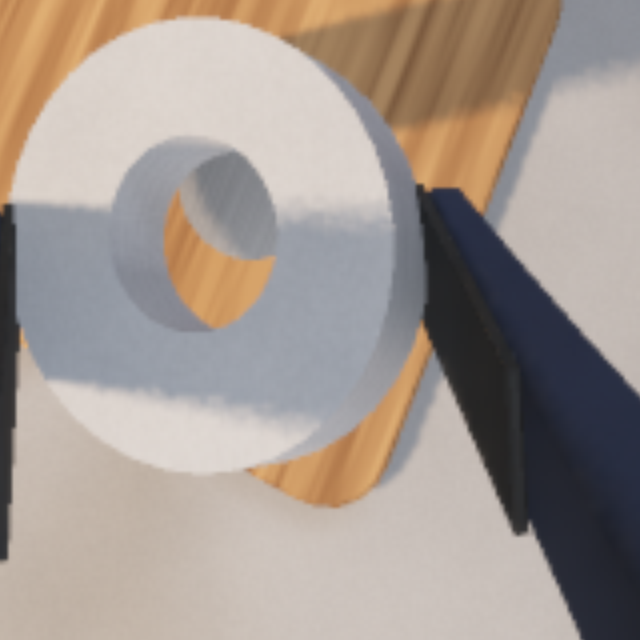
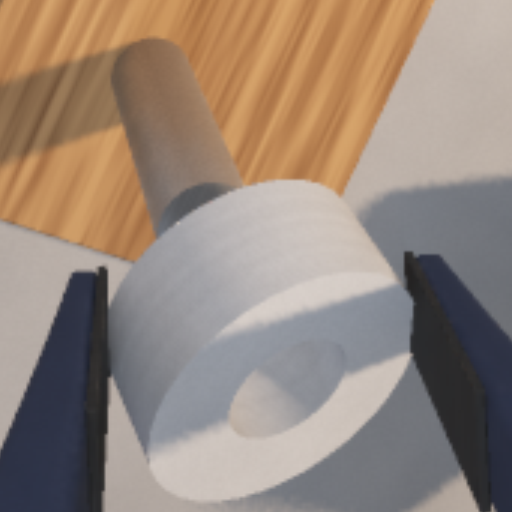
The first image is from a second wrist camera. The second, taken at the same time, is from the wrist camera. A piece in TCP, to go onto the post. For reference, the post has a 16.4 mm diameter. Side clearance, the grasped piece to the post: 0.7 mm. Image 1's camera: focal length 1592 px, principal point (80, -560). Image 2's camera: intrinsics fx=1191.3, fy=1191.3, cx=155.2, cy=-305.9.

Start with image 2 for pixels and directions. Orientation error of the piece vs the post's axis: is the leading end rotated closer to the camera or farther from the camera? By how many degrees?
Closer, 20°

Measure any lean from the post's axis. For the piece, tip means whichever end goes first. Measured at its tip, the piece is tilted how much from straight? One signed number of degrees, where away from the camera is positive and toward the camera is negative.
-20°

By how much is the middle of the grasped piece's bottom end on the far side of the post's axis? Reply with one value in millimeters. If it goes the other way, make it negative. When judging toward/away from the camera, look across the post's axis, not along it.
-1.8

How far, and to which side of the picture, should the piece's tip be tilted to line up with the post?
8° to the right
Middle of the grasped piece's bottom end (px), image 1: (240, 241)
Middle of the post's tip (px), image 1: (247, 184)
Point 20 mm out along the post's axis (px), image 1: (237, 228)
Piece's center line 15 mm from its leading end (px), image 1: (196, 232)
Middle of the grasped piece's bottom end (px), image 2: (232, 288)
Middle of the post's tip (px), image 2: (207, 230)
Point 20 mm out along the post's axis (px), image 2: (237, 312)
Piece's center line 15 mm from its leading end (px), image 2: (283, 379)
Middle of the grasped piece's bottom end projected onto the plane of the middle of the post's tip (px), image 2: (207, 220)
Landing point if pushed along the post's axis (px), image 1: (248, 201)

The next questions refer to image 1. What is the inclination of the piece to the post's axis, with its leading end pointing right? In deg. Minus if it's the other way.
+14
